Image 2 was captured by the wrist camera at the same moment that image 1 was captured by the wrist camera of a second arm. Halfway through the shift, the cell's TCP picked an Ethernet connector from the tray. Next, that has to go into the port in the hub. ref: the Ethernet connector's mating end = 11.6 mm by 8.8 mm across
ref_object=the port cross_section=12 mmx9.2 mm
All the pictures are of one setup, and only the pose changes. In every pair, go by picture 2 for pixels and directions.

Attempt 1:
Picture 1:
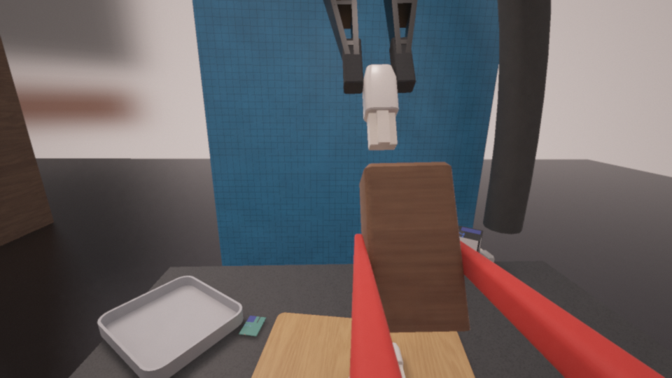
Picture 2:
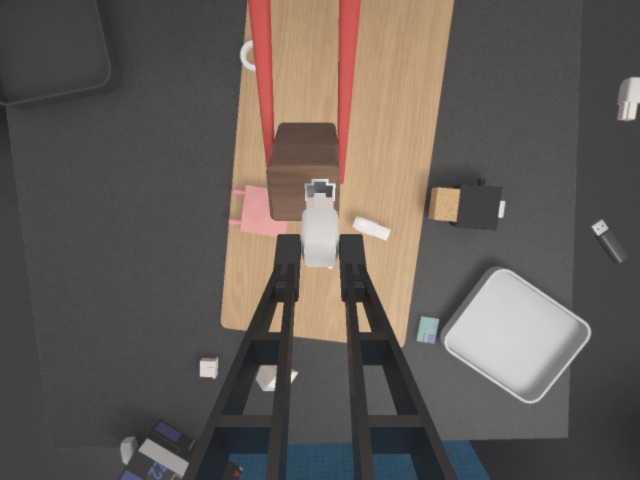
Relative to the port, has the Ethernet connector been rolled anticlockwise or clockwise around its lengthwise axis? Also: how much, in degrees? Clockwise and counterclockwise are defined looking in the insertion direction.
0°
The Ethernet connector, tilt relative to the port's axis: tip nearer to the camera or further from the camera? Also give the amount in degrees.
0°
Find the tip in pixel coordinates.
[320, 203]
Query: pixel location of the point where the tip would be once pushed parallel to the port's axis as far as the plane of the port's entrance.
[320, 192]

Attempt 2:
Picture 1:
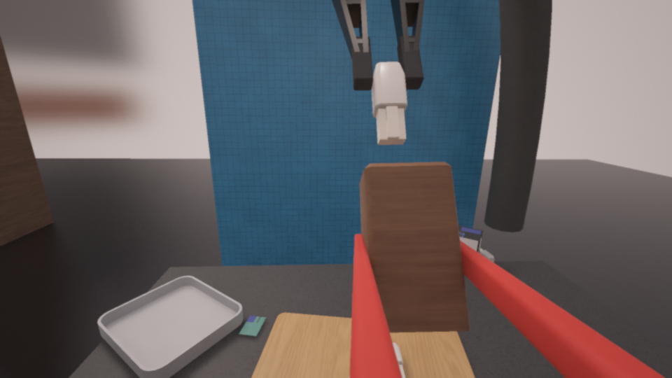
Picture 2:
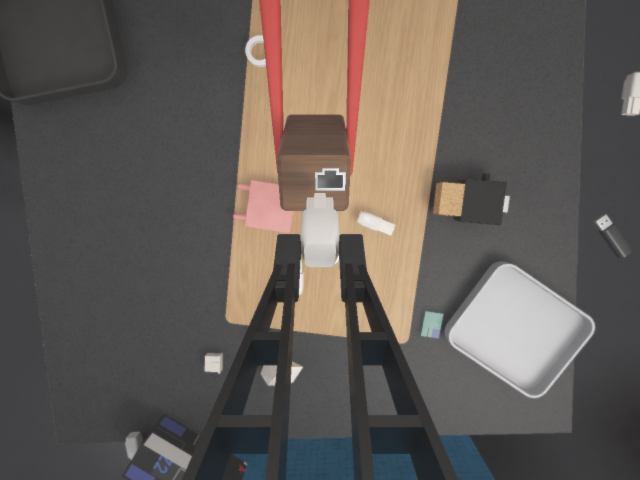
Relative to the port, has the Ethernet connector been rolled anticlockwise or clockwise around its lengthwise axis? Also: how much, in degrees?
0°
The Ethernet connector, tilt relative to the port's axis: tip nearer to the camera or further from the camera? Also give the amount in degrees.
0°
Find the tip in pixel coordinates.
[320, 203]
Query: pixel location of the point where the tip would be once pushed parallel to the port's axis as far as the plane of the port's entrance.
[320, 188]

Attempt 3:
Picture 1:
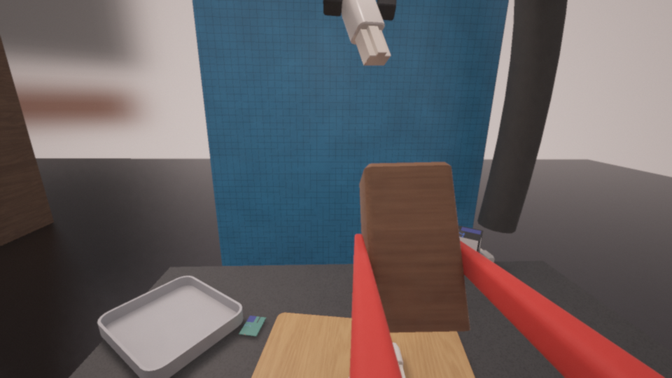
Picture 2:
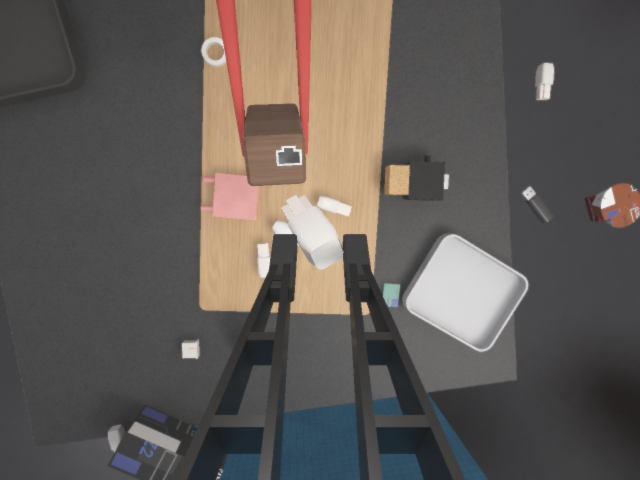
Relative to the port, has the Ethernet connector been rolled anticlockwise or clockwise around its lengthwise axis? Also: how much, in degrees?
21° anticlockwise
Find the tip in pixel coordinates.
[295, 206]
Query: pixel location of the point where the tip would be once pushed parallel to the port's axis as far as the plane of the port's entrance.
[289, 157]

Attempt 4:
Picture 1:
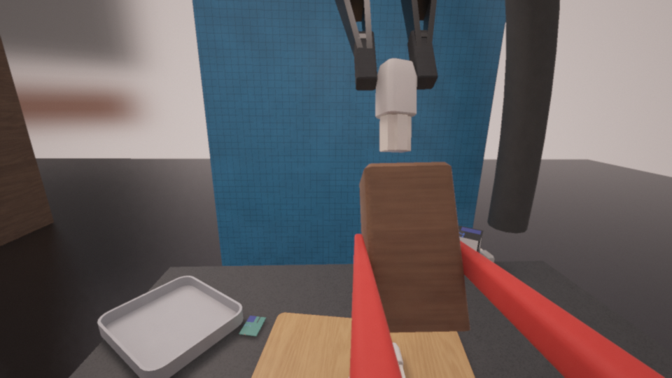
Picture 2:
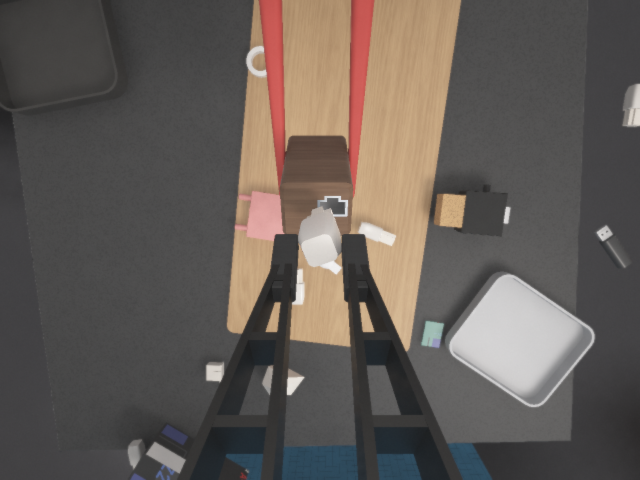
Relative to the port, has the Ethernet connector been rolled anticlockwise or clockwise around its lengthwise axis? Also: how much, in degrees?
21° anticlockwise
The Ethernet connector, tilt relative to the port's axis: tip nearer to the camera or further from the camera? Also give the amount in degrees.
15° further
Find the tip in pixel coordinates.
[321, 218]
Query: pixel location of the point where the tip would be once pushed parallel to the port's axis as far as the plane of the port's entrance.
[321, 208]
